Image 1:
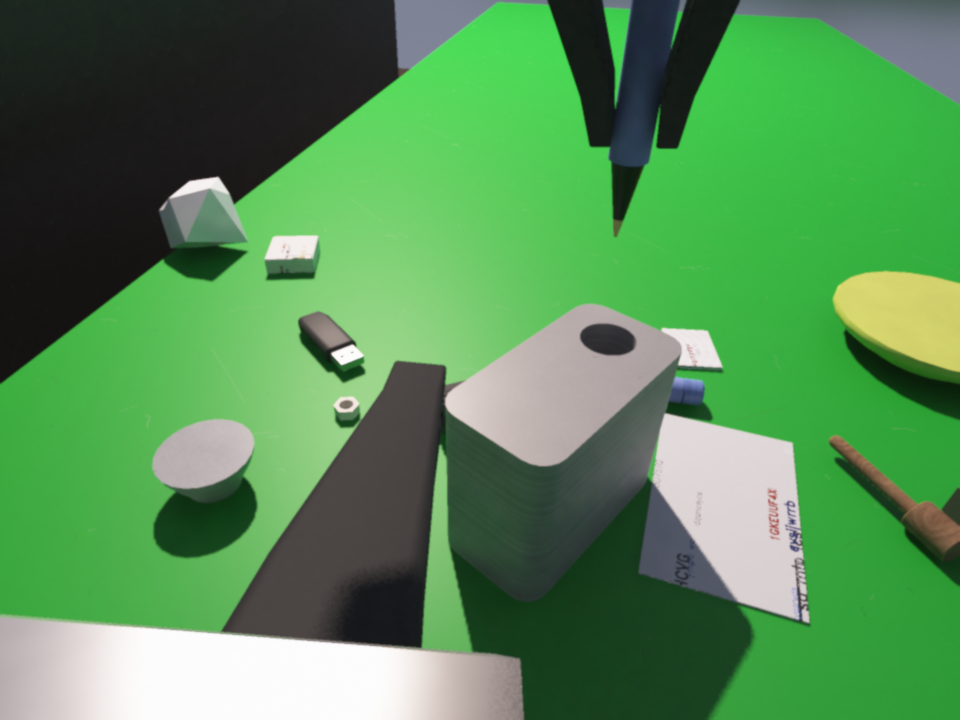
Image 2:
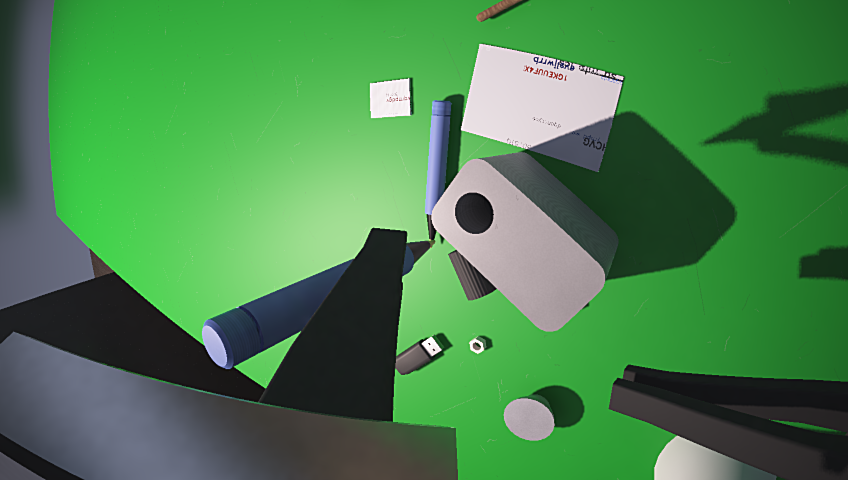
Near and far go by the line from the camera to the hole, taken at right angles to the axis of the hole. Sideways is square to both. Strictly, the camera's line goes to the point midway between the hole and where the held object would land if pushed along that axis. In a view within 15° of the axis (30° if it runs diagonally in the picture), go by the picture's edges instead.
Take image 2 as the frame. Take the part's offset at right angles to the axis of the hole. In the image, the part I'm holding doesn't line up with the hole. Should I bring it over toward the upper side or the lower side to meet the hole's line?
upper

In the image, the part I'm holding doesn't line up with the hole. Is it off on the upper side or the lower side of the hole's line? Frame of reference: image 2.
lower
